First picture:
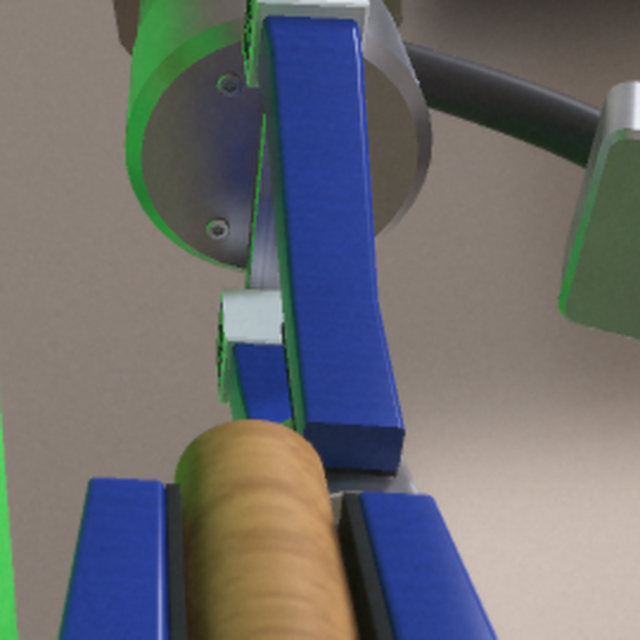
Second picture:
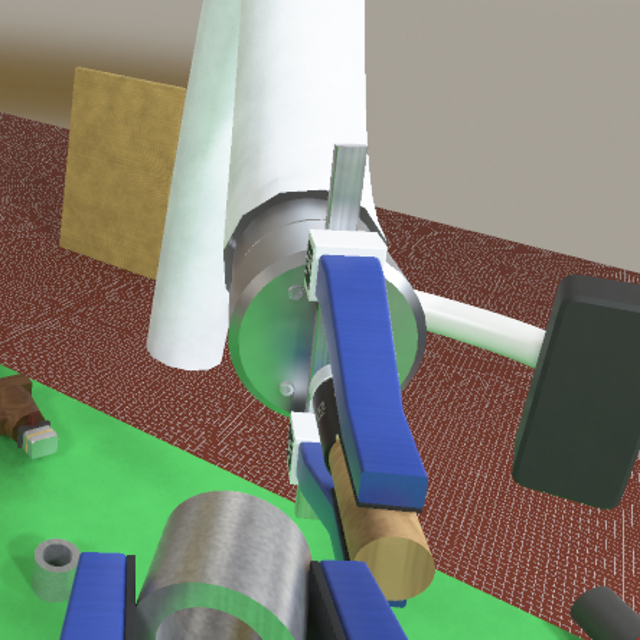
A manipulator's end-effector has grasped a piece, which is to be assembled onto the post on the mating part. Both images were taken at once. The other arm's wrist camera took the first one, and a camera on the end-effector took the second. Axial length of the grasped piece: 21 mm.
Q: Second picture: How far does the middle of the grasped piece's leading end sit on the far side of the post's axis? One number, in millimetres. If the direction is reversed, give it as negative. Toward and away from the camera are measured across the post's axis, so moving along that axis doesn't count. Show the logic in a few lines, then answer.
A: The second picture: leading end at (235, 552), post at (393, 569)
The first picture: leading end at (353, 579), post at (249, 482)
Let g be the gap along the axis, d the offset away from the second picture's camera, and s the offset to the right in the second picture
s ≈ -25.9 mm
In the second picture it looks -6.2 mm out along the axis: 0.65 g + 0.75 d + 0.1 s = -6.2
In the first picture it looks 11.3 mm across the axis (right is positive): -0.92 d + 0.39 s = 11.3
Solving: g = 21.3 mm, d = -23.3 mm
Answer: -23.3

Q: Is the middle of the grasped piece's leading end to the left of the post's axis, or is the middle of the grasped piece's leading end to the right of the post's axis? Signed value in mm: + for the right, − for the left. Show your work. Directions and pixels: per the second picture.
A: Leading end at (235, 552), post at (393, 569)
Gap along the axis ≈ 21.1 mm
Pushed straight on, it lands at (234, 477)
Its miss has a component of 142.3 px to the left
Scale that way ≈ 5.49 px/mm
Offset = 142.3 / 5.49 = 25.9 mm
Answer: -25.9

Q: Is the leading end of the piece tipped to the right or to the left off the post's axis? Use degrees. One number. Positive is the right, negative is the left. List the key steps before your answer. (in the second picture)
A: Leading end at (235, 552)
10 mm back along its center line: (225, 597)
If it were straight, that would be at (235, 597)
The difference has a component of 9.9 px to the left
At about 6.78 px/mm, that's 9.9 / 6.78 = 1.5 mm
Its back end leans asin(1.5 / 10) = 9° that way, so its leading end points to the right
Answer: 9

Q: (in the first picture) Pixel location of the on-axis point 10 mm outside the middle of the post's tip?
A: (241, 420)

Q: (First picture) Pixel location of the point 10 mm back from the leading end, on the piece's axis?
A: (338, 533)

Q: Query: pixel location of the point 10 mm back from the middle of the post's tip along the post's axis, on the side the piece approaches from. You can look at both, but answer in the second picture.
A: (405, 608)

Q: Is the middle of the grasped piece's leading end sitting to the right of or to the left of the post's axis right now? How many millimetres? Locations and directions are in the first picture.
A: 9.3 mm right

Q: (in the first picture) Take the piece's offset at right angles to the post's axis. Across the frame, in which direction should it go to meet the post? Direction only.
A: left

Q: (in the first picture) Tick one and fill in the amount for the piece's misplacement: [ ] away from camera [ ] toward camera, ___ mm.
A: Away from camera, 33.5 mm

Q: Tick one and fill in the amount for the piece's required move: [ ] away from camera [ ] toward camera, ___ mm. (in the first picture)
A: Toward camera, 33.5 mm
